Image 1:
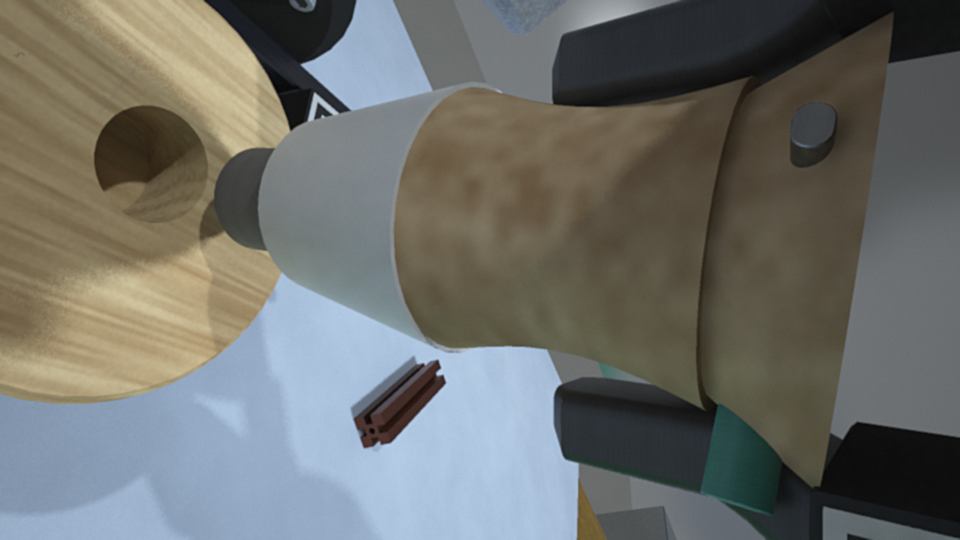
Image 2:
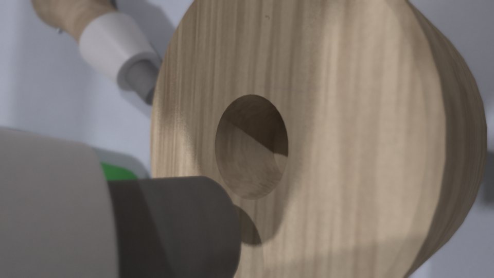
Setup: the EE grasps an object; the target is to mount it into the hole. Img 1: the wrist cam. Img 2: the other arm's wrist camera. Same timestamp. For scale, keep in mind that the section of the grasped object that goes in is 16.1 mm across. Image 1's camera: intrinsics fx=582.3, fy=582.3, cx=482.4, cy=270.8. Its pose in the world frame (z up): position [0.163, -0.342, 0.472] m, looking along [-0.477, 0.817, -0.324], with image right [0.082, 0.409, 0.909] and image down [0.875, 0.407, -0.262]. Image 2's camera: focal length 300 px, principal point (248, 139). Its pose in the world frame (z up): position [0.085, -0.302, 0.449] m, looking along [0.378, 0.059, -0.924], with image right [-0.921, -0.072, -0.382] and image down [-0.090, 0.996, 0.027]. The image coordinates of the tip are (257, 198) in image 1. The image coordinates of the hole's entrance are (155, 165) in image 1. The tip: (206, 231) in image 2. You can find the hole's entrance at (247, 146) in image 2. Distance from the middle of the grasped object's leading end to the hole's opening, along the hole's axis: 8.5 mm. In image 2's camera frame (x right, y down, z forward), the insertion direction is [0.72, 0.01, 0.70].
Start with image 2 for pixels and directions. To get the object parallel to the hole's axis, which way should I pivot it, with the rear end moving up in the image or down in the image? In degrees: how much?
Down, 2 degrees
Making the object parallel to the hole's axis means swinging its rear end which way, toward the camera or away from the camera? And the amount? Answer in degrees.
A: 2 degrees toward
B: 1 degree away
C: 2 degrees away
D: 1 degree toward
A
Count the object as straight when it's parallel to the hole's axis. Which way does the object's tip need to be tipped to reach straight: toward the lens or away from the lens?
Away from the lens, by 2°.
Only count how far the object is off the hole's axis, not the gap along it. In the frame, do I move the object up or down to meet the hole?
up
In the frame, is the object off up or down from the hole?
down
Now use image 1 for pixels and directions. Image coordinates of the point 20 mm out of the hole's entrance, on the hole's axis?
(245, 168)
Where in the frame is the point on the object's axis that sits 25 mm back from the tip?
(375, 211)
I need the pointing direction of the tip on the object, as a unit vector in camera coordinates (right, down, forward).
[-0.85, -0.13, 0.52]
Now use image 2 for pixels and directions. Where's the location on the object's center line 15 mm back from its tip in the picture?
(92, 255)
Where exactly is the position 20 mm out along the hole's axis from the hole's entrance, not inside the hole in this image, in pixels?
(124, 147)
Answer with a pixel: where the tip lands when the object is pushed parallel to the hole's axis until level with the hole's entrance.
(249, 221)
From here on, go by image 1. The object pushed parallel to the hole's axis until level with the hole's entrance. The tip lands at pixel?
(223, 196)
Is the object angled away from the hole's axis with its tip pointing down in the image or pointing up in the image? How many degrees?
Up, 1 degree
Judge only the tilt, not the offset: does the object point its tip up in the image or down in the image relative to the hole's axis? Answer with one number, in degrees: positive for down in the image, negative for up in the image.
-1
